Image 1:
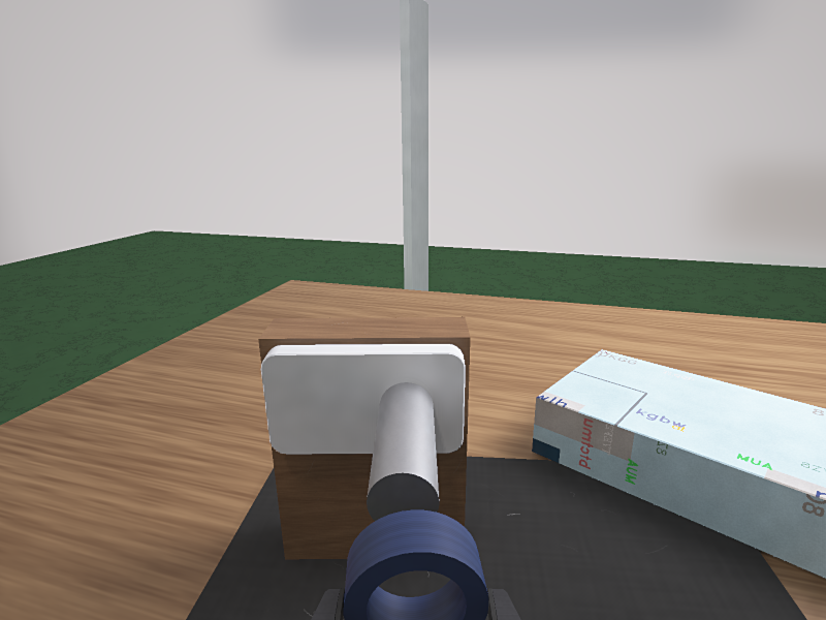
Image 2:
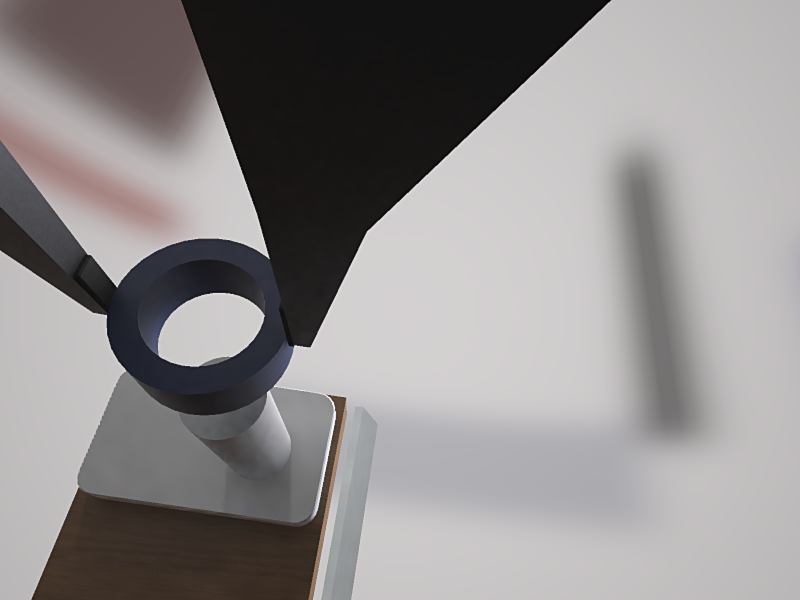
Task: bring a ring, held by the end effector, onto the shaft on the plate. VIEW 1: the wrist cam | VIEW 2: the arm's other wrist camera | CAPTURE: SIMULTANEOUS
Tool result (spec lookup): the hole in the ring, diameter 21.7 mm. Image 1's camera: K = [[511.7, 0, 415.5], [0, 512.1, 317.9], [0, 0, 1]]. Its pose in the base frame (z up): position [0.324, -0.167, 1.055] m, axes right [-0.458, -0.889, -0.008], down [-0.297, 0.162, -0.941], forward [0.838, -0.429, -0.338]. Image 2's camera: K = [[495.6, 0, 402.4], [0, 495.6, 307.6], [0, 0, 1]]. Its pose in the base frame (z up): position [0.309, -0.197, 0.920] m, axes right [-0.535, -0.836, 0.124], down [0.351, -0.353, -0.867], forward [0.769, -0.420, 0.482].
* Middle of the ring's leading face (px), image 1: [413, 562]
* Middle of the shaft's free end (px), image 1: [402, 503]
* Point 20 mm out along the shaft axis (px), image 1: [401, 556]
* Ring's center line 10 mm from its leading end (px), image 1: [415, 598]
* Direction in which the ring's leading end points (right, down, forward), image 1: [-0.06, -0.33, 0.94]
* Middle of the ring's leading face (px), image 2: [215, 339]
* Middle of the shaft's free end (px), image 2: [223, 396]
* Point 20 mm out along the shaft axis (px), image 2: [201, 366]
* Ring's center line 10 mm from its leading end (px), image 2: [206, 317]
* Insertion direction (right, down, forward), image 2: [-0.09, 0.47, 0.88]
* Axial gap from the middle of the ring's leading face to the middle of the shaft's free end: 26.0 mm
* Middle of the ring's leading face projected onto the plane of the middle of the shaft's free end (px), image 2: [240, 382]
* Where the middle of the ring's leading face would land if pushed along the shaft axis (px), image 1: [413, 491]
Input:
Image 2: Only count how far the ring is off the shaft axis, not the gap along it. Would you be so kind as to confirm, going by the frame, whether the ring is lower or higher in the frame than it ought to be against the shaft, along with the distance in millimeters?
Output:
Higher, 3.7 mm
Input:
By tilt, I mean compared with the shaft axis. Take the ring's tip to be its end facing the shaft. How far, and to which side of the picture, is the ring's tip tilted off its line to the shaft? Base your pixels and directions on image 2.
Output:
4° to the left
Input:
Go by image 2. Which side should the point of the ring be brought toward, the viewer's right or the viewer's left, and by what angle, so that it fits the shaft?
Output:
The viewer's right, 4°
